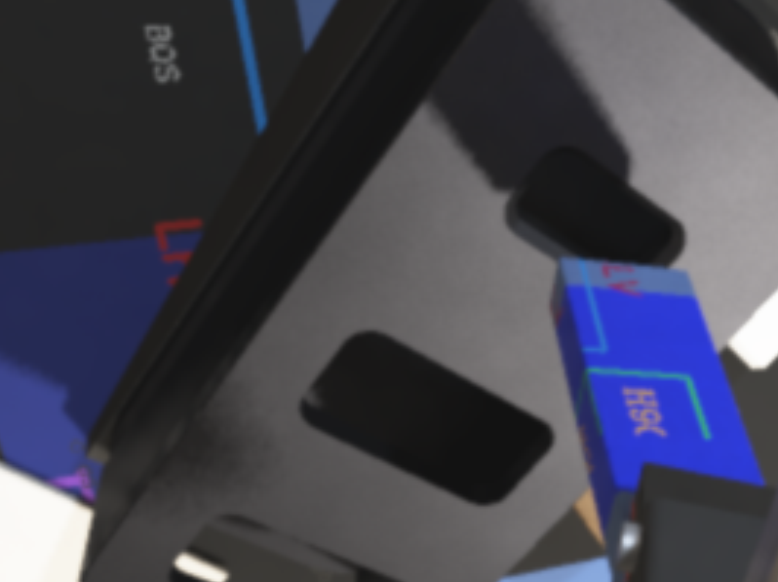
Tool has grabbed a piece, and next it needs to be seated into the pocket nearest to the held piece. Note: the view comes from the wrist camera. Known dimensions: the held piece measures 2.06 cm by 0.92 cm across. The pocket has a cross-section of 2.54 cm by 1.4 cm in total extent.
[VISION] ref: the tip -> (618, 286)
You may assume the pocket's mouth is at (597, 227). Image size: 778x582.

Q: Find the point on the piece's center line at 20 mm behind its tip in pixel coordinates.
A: (641, 367)

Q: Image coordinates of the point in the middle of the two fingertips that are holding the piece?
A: (699, 551)

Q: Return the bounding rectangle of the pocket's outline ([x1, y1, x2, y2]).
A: [509, 150, 682, 296]

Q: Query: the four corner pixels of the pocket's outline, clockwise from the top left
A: (562, 150), (682, 237), (629, 296), (509, 217)

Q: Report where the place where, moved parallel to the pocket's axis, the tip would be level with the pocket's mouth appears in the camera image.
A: (602, 230)

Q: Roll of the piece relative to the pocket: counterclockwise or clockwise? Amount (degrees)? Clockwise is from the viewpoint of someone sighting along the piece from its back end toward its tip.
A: 28° counterclockwise

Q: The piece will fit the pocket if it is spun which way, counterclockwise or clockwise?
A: clockwise

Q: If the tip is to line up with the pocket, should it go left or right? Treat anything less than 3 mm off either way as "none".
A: none

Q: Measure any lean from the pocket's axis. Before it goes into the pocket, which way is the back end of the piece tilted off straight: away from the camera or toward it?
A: The back end is tilted 3° away from the camera.

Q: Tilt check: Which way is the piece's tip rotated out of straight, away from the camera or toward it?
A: The tip is rotated 3° toward the camera.

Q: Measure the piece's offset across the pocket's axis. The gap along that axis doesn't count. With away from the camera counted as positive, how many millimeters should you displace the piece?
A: -0.8 mm

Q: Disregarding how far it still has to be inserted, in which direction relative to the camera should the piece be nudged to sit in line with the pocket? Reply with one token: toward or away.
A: toward
